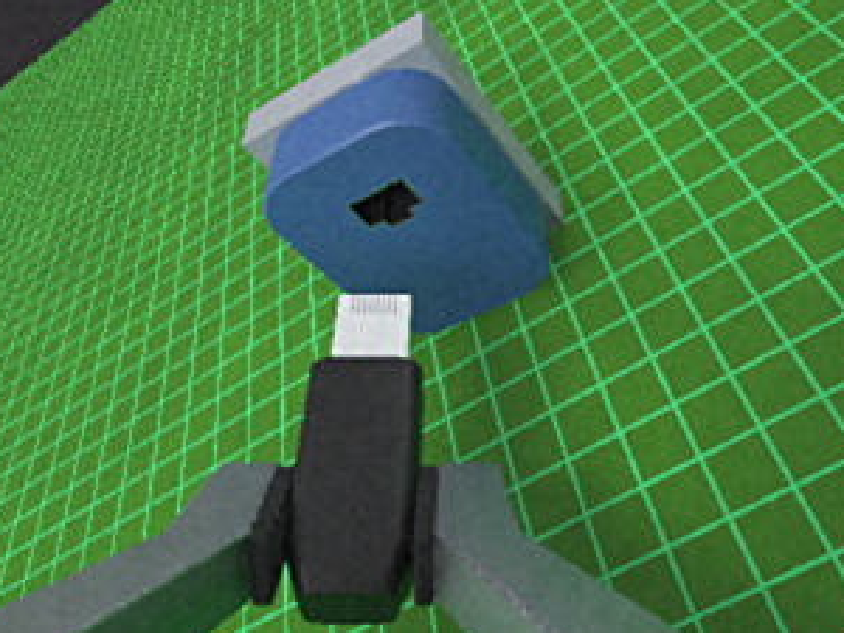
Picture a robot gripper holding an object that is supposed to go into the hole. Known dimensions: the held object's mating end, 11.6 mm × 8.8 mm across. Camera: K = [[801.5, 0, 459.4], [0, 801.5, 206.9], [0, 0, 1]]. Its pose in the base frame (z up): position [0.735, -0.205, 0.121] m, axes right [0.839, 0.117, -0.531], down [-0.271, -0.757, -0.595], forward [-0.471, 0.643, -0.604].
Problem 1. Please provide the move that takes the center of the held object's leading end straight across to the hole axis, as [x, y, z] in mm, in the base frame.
[3.2, 0.6, 2.8]
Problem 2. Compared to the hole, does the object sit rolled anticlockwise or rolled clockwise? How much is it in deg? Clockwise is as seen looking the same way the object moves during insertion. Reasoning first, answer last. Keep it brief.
Across its leading end, its midline runs from [342, 307] to [410, 307]
Matched to the hole, that would run from [349, 318] to [404, 295]
So it's rolled about 32° clockwise
So: Clockwise, 32 deg
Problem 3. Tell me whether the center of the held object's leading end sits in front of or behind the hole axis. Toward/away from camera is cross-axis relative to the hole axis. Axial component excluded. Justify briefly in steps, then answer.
Leading end at [376, 307], hole at [385, 203]
Gap along the axis ≈ 21.0 mm
Pushed straight in, it lands at [379, 219]
Its miss has a component of 16.2 px away from the viewer
Scale that way ≈ 3.86 px/mm
Offset = 16.2 / 3.86 = 4.2 mm
So: Behind
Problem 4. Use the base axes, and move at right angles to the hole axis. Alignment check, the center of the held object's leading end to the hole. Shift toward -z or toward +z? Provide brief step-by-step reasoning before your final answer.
Move to the right ≈ 0.9 mm, along [0.78, 0.15, -0.61]
Move away from the viewer ≈ -4.2 mm, along [-0.59, -0.12, -0.80]
z: 0.9 × -0.61 + -4.2 × -0.8 = 2.8 mm
So: +z
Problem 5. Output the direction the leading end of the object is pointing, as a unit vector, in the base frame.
[-0.15, 0.99, -0.03]
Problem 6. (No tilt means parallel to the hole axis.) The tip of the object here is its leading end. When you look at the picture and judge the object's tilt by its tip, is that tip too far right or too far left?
The tip is too far right.
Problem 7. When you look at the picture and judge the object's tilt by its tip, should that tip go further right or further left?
The tip should go further left.
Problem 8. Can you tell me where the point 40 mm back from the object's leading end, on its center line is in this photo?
[353, 542]
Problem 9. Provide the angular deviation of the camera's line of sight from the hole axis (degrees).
43 deg
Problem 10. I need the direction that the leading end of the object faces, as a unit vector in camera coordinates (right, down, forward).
[0.00, -0.69, 0.72]
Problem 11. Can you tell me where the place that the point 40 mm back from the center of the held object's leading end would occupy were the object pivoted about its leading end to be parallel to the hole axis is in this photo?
[367, 541]
